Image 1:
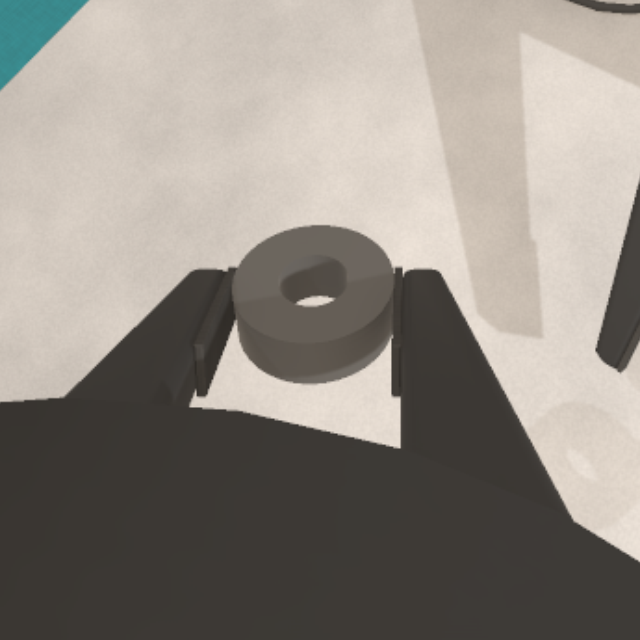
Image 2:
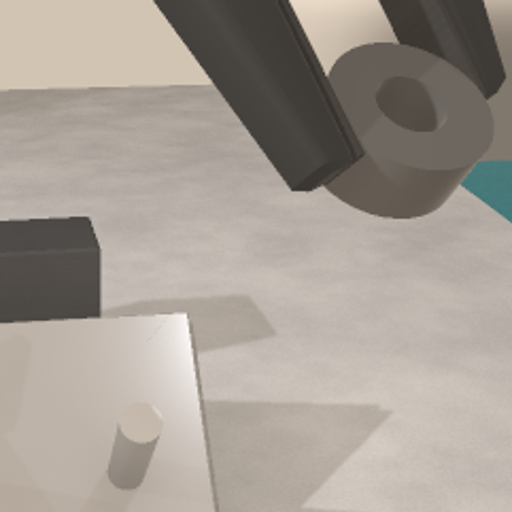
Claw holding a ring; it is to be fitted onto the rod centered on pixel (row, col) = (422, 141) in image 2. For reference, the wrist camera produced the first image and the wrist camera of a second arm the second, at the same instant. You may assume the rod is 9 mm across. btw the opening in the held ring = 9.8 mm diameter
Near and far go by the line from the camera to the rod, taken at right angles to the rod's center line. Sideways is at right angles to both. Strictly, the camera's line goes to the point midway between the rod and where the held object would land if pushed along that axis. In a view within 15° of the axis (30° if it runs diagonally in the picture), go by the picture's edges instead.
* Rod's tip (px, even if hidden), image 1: (455, 563)
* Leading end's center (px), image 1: (316, 321)
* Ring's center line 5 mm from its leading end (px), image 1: (314, 296)
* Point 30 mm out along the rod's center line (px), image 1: (488, 462)
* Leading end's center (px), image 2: (377, 156)
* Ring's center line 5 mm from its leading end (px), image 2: (397, 126)
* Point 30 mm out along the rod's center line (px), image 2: (163, 347)
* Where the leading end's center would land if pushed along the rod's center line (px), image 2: (264, 357)
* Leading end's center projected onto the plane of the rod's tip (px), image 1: (288, 536)
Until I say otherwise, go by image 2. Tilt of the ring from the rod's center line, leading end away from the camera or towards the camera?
Towards
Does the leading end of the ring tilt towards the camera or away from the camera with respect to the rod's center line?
Towards
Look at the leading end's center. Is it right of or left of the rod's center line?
Right
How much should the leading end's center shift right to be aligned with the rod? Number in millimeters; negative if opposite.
-17.7
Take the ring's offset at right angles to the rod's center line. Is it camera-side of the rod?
No.
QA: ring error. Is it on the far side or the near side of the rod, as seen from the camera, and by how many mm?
Far side, 24.8 mm
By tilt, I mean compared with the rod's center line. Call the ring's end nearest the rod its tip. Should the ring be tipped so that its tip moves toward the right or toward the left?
Its tip should move toward the right.
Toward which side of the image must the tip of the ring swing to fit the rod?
Right
